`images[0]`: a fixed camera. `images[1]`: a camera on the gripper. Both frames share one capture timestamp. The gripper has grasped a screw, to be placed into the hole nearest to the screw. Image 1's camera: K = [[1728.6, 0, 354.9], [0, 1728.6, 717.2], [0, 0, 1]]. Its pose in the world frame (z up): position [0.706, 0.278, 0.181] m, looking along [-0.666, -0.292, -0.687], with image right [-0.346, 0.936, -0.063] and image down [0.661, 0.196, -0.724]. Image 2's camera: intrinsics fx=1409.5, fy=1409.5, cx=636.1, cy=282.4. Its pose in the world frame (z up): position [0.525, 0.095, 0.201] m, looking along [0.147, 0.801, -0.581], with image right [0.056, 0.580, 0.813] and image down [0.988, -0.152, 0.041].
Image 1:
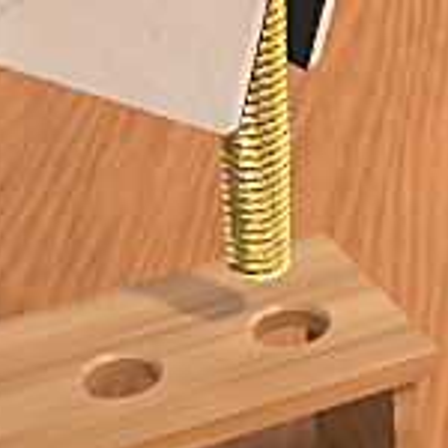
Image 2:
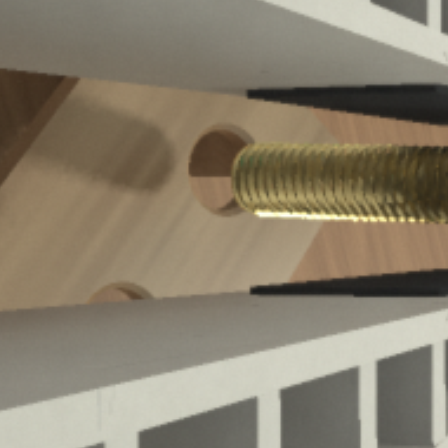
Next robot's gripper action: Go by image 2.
Swing the screw's rear end 5° to the near side, pivoting on its tip. Move the screw 1.0 mm toward the top of the picture and 2.7 mm to the far side. Then slide it straight in.
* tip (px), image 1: [258, 264]
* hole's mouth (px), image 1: [288, 324]
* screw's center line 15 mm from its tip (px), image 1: [254, 150]
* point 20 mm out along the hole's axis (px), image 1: [273, 173]
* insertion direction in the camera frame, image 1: [0.06, 0.72, 0.69]
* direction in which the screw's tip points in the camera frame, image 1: [-0.01, 0.68, 0.73]
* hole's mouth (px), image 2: [226, 170]
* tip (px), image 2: [255, 178]
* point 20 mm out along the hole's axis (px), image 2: [348, 169]
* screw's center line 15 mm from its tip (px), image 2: [361, 182]
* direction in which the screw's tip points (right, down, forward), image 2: [-0.86, -0.06, 0.50]
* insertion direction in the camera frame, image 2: [-0.81, -0.04, 0.58]
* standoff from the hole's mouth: 8.3 mm
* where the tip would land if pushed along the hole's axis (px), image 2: [206, 179]
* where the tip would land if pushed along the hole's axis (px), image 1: [265, 324]
